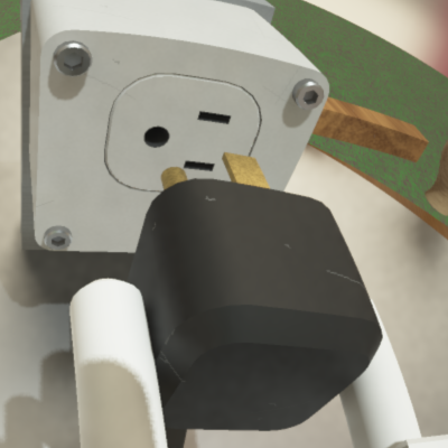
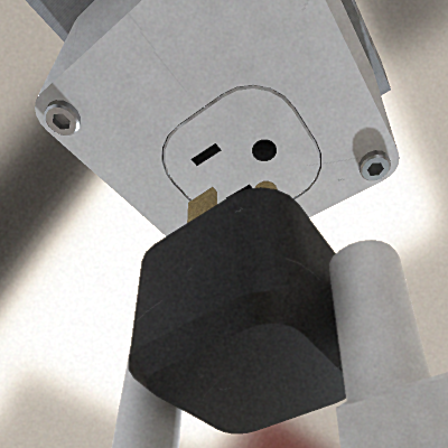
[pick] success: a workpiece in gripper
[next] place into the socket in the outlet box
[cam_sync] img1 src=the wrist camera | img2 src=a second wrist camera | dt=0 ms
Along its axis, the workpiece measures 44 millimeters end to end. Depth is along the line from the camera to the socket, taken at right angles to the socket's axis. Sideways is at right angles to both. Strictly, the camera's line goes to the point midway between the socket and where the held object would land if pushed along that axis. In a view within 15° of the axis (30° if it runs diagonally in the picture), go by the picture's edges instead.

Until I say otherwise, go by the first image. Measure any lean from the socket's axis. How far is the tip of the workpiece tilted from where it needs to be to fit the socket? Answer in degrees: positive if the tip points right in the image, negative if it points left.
+3°
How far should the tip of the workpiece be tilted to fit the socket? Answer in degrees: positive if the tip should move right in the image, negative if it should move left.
-3°
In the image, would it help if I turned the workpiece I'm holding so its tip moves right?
No
